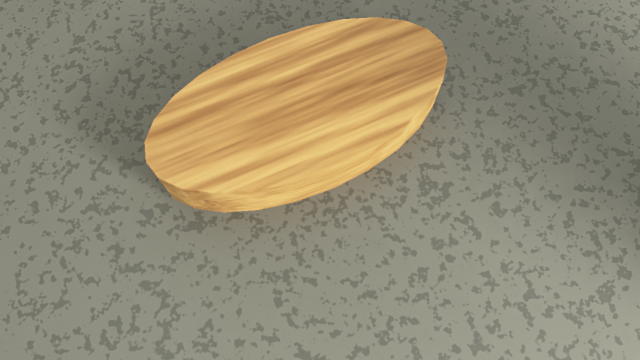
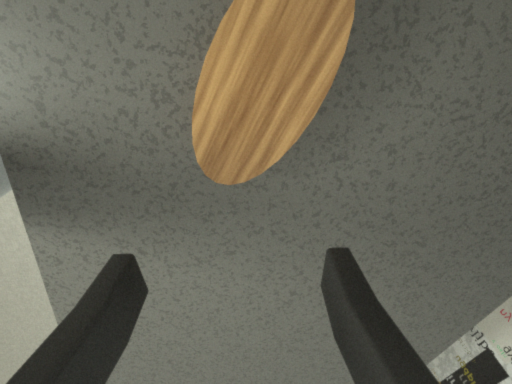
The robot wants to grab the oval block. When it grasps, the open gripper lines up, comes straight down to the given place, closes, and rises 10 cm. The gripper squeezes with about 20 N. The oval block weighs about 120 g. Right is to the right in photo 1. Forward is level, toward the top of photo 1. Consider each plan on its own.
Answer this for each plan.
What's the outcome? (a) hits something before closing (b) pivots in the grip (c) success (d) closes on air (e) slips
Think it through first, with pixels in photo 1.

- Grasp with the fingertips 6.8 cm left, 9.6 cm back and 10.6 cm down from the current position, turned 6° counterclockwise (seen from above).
Open fingertips: (161, 222) and (295, 301)
Their height above the table: 1.4 cm
Way in: clear.
Between the pads: nothing. They close 0.4 cm to the side of it.
Answer: d

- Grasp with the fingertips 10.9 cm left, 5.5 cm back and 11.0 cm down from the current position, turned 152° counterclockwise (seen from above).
Open fingertips: (118, 113) and (167, 236)
Their height above the table: 1.0 cm
Way in: clear.
The fingers overlap it by 1.5 cm from their tips.
They meet a corner or a slope.
That's too steep for friction to hold.
Answer: e
